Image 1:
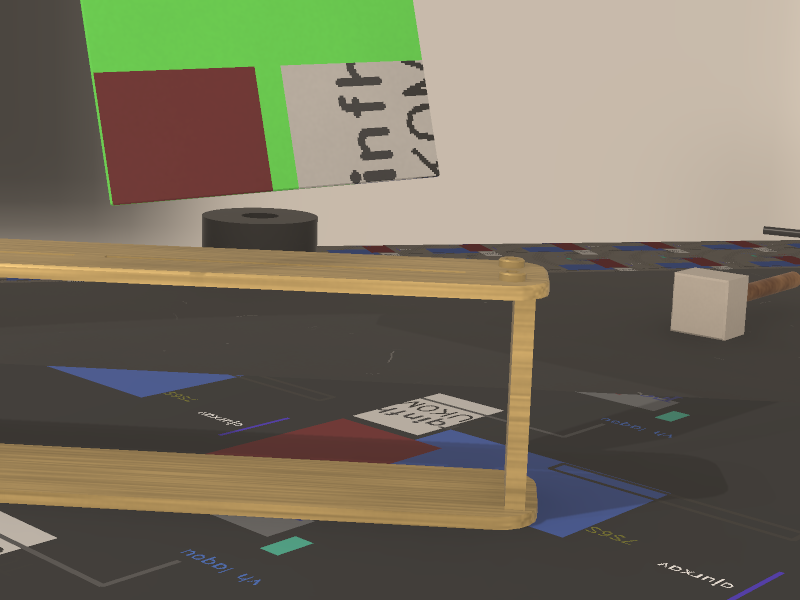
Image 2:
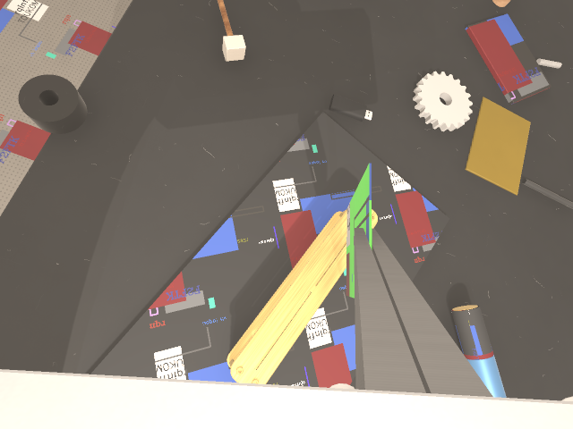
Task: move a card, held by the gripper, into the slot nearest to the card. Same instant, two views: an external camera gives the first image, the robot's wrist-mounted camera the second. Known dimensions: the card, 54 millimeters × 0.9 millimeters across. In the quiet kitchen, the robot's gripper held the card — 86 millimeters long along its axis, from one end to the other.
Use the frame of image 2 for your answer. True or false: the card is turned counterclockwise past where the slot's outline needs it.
True
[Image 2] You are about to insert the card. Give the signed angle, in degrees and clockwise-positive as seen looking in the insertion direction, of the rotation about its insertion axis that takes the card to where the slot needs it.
+36°
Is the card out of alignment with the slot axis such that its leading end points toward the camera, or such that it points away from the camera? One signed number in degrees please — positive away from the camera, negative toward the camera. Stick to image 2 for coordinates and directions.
+16
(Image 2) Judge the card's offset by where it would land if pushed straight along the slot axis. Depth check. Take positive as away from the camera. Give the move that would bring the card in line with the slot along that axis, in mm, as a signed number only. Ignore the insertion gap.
-0.9
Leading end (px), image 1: (285, 190)
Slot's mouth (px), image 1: (283, 264)
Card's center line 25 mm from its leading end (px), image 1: (260, 23)
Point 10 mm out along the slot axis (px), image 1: (285, 198)
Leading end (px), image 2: (347, 250)
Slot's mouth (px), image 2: (339, 252)
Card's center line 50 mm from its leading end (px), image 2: (358, 241)
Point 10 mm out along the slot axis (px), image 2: (344, 250)
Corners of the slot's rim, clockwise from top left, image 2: (359, 221), (361, 222), (316, 285), (315, 283)
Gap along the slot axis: 11.3 mm
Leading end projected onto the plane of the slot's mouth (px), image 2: (340, 253)
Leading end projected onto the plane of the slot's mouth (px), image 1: (284, 265)
